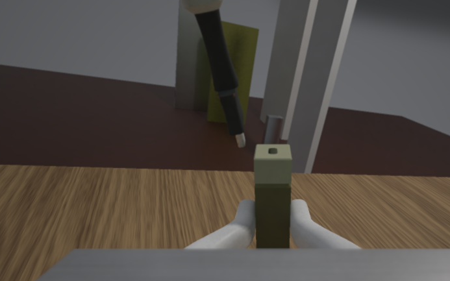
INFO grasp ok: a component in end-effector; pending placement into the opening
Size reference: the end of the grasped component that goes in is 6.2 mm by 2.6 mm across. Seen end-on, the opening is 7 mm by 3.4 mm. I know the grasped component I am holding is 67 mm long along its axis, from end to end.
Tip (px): (241, 142)
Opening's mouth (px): (272, 150)
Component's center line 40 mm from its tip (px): (210, 24)
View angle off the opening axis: 71°
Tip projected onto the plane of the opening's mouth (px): (242, 150)

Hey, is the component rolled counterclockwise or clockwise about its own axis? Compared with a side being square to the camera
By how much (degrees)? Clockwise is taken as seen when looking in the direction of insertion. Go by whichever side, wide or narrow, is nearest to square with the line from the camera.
Unclear from this view: somewhere between 21° clockwise and 7° counterclockwise. I'd look again from closer, or from another side.

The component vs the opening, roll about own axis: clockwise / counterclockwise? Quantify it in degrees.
Hard to tell from this view: probably between 12° clockwise and 16° counterclockwise. A closer look or another angle would help.

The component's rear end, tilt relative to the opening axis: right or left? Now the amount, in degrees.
Left, 10°

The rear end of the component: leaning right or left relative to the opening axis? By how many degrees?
Left, 10°

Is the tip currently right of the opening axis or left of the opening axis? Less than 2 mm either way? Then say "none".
Left

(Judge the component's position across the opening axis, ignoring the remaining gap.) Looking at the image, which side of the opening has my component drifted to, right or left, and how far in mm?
Left, 11 mm

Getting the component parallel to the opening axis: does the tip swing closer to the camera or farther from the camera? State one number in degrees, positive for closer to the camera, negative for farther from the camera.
+16

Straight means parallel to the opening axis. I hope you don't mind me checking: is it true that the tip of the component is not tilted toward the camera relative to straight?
Yes
